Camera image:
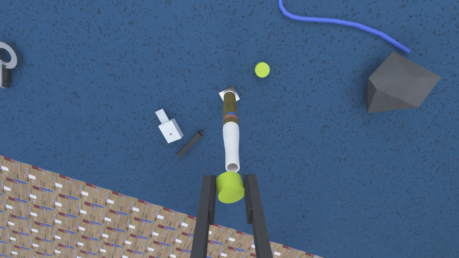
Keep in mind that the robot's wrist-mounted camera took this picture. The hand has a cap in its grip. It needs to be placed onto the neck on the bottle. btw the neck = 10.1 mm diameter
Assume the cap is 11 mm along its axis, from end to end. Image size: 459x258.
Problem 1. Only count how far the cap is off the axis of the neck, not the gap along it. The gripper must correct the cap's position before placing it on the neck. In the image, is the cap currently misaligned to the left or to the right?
To the left
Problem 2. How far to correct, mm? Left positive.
-3.3 mm
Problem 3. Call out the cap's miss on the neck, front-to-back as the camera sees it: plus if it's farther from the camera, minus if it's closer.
-2.0 mm
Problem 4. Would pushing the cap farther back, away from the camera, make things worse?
No
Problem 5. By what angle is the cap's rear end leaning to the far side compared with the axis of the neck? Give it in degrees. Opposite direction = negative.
5
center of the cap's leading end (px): (228, 180)
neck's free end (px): (232, 167)
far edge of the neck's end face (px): (232, 173)
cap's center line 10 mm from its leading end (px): (231, 192)
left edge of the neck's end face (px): (225, 168)
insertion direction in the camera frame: [-0.02, -0.52, 0.86]
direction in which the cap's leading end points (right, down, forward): [-0.20, -0.57, 0.80]
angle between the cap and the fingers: 15°
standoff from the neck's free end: 13.6 mm
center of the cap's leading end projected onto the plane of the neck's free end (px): (227, 165)
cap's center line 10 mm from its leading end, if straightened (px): (228, 192)
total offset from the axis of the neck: 3.8 mm
